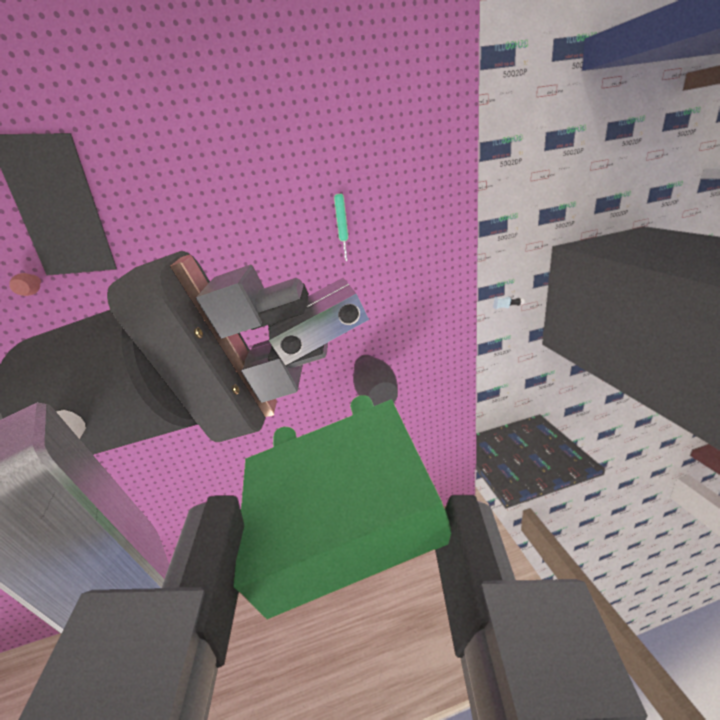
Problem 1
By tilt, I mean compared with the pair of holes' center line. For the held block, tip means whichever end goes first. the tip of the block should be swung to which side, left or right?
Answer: left
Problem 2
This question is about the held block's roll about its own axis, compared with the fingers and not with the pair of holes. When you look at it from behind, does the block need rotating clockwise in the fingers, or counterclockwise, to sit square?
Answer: clockwise
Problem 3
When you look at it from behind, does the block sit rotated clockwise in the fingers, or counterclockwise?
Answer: counterclockwise
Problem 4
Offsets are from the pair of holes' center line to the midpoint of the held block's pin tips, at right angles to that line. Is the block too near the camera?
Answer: No
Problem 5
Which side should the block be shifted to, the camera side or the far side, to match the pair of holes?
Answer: The camera side, 14.2 mm.
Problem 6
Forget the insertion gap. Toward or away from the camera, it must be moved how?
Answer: Toward the camera
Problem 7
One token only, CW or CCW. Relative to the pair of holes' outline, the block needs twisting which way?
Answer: CCW
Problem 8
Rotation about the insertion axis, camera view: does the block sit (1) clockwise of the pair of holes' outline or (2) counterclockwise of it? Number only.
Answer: 1
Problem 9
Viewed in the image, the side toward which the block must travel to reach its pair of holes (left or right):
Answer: Right
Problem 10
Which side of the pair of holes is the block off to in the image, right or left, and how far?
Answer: Left, 10.1 mm
